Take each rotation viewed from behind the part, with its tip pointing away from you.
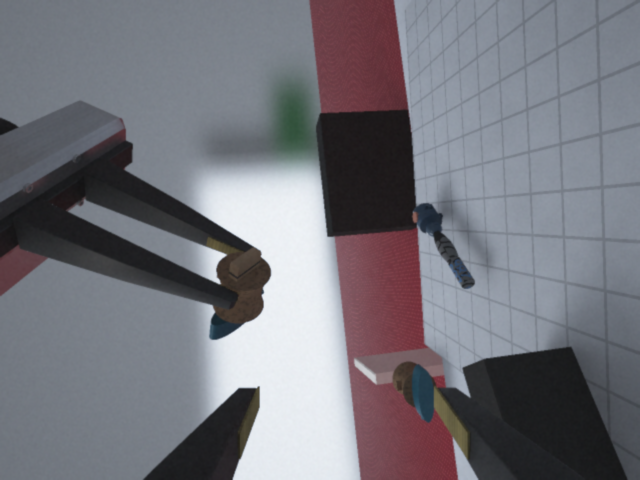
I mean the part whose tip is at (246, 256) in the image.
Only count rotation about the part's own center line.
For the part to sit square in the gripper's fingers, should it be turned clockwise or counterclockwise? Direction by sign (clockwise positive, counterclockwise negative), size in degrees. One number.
19
